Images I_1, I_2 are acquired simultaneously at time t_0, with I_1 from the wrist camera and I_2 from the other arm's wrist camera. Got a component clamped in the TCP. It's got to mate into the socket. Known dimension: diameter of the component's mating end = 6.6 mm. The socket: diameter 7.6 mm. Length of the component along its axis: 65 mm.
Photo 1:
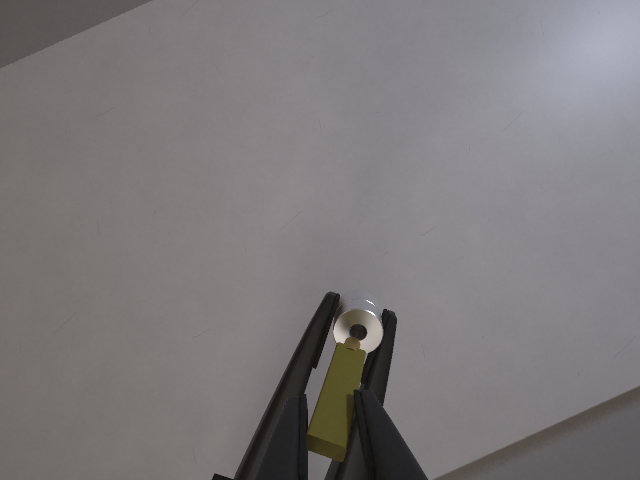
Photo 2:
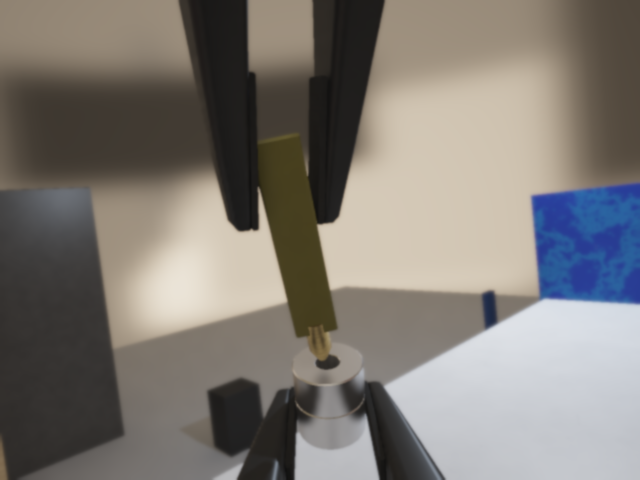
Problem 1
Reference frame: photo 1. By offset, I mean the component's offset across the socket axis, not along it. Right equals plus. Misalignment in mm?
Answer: -2.0 mm
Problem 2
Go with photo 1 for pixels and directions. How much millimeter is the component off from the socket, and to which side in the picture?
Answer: 2.0 mm to the left
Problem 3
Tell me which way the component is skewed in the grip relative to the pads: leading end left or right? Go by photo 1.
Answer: Right
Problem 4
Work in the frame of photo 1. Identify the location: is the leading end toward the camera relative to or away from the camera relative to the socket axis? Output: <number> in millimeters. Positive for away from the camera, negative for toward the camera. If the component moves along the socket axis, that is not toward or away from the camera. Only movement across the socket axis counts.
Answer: 1.8
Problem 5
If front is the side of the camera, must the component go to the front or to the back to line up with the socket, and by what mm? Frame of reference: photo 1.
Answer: To the front, 1.8 mm.
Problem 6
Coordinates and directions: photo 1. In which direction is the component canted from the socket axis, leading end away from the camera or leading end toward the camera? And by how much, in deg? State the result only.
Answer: Toward, 1°
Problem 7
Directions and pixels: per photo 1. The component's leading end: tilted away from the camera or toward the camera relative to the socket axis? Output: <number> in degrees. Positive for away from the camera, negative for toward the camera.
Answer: -1
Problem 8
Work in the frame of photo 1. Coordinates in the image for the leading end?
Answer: (353, 339)
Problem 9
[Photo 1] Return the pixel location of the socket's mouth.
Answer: (358, 332)
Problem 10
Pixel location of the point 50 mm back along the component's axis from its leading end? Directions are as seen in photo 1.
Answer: (333, 414)
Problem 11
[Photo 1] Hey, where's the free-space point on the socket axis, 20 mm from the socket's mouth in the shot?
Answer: (358, 355)
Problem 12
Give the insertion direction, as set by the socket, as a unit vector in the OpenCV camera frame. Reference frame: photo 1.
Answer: [0.07, -0.23, 0.97]
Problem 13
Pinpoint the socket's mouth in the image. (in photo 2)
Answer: (327, 361)
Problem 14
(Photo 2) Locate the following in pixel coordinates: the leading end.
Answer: (322, 357)
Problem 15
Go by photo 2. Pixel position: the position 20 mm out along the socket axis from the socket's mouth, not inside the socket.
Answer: (323, 303)
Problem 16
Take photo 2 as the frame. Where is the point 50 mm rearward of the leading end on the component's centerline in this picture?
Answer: (287, 198)
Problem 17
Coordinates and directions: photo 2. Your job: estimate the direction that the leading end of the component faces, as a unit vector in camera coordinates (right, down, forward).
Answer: [0.18, 0.90, 0.39]
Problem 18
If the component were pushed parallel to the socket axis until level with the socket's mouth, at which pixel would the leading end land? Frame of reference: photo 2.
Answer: (323, 366)
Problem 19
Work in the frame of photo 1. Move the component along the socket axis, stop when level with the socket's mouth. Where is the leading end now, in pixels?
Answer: (353, 336)
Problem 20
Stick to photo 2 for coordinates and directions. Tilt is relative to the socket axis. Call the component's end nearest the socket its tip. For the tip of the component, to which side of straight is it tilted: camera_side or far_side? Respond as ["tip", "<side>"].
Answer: ["tip", "far_side"]
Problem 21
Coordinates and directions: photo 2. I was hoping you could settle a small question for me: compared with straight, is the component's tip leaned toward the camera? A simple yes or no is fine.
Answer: No
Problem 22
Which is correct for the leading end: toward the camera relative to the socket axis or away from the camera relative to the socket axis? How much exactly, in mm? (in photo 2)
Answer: Toward, 2.3 mm
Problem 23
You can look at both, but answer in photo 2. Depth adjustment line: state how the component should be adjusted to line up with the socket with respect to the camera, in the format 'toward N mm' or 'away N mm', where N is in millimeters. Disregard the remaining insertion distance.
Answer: away 2.3 mm
